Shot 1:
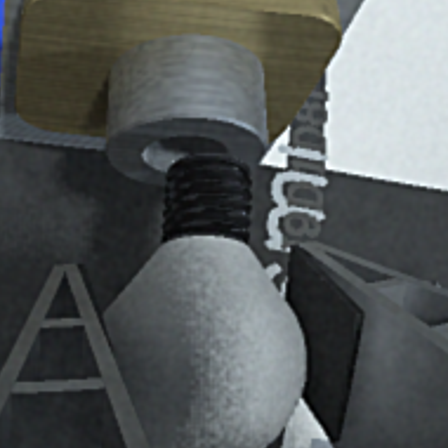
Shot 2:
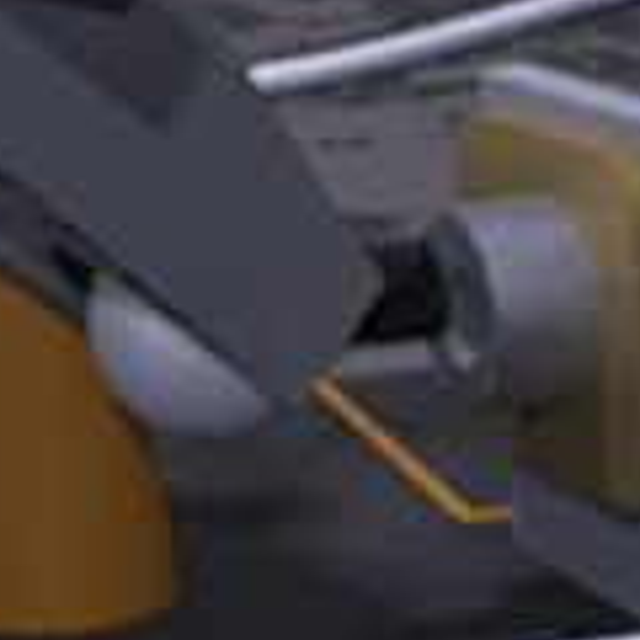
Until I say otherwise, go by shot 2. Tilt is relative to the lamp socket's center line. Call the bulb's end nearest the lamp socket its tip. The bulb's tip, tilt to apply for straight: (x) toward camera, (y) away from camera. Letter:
y
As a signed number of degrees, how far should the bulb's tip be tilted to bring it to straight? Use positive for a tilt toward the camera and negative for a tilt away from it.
-2°
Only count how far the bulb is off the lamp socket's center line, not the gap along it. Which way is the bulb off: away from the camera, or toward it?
toward
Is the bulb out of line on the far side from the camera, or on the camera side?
On the camera side, 3.3 mm.
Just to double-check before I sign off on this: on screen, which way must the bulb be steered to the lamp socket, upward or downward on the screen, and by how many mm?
Downward, 3.0 mm
